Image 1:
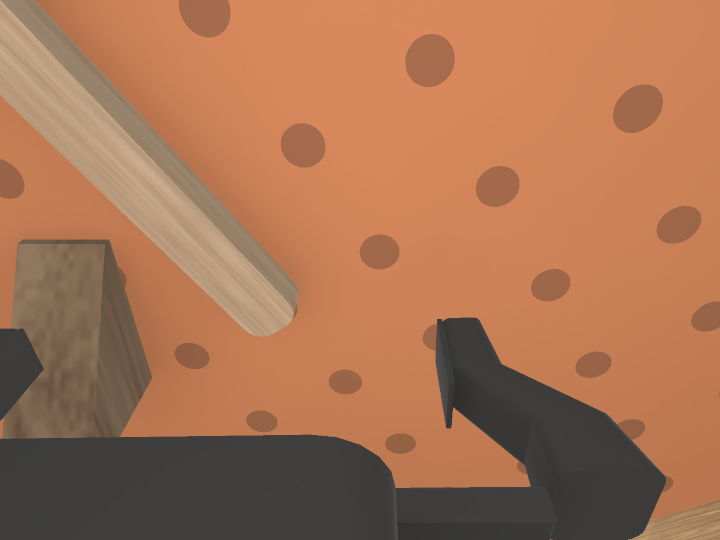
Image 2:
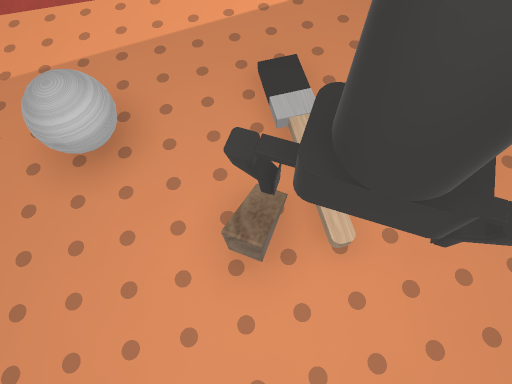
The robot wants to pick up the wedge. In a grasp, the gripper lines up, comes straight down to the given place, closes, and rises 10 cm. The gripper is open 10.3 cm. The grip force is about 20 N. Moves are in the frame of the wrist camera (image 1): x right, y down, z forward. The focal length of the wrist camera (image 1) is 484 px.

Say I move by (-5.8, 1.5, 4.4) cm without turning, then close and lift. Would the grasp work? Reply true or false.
true
